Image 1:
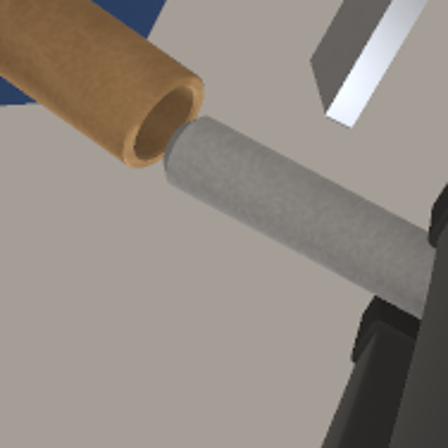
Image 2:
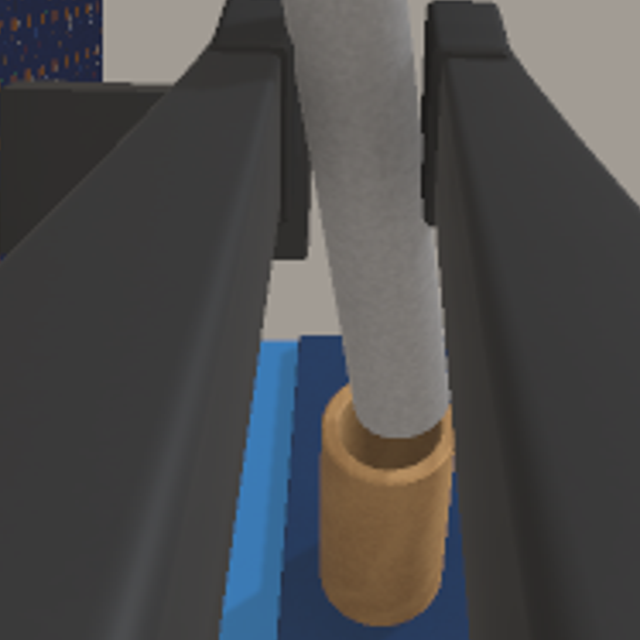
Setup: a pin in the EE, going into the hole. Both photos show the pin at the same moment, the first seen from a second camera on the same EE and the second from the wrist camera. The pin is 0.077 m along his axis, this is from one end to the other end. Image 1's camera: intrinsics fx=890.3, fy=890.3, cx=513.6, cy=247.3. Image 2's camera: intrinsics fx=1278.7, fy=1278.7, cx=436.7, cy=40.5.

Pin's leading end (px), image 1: (180, 145)
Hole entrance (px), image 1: (166, 123)
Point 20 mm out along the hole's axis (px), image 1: (268, 194)
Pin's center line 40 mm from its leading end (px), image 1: (399, 261)
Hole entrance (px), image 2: (389, 424)
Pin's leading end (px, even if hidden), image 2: (403, 407)
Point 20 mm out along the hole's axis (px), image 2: (394, 322)
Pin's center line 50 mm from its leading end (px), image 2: (361, 114)
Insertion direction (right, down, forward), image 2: [-0.06, 0.81, 0.58]
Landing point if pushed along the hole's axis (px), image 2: (401, 426)
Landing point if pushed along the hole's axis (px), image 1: (161, 132)

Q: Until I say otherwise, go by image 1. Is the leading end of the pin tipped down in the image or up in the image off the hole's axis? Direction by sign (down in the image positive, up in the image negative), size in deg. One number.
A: 7.0

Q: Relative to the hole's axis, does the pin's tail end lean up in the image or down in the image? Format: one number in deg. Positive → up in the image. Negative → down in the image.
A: 7.0

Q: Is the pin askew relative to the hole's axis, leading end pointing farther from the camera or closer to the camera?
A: Farther

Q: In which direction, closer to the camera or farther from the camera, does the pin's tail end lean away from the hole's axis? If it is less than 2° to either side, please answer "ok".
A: Closer

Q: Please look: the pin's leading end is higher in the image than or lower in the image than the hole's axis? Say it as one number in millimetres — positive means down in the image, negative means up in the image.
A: 1.7
